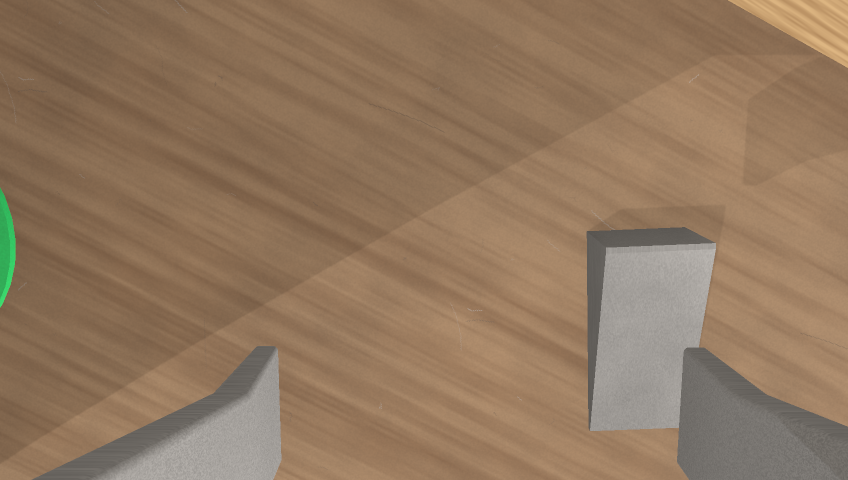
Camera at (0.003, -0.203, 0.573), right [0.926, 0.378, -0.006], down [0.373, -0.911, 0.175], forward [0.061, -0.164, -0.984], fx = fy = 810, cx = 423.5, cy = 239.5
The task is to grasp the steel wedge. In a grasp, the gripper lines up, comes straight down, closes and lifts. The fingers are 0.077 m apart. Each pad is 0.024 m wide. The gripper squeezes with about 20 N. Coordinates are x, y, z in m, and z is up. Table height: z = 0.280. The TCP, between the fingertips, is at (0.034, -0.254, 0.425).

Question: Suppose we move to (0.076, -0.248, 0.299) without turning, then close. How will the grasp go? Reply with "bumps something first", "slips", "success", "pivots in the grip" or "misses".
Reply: bumps something first
